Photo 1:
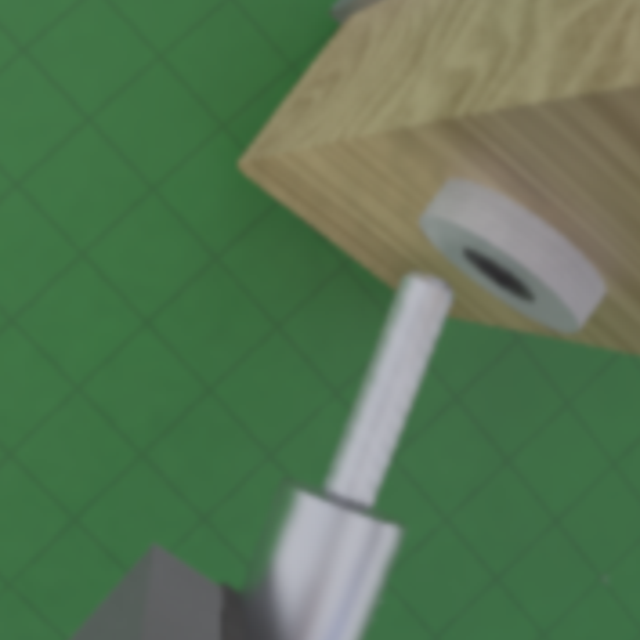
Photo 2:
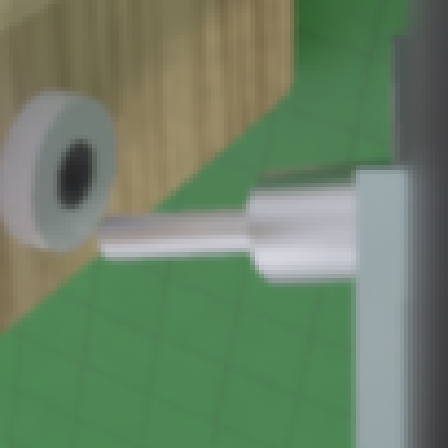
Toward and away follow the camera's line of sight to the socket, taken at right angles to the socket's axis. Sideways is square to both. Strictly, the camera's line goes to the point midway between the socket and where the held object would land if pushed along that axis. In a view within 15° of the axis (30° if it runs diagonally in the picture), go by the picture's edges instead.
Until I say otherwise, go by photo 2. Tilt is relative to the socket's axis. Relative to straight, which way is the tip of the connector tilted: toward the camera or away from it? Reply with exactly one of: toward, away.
away

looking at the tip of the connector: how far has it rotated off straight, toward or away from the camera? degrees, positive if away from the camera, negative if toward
+8°

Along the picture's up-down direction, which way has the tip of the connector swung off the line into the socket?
Downward

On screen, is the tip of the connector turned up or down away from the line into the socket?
down

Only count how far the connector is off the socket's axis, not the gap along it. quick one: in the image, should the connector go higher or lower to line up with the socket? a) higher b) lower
a

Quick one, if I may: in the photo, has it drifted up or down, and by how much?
Down, 5.1 mm
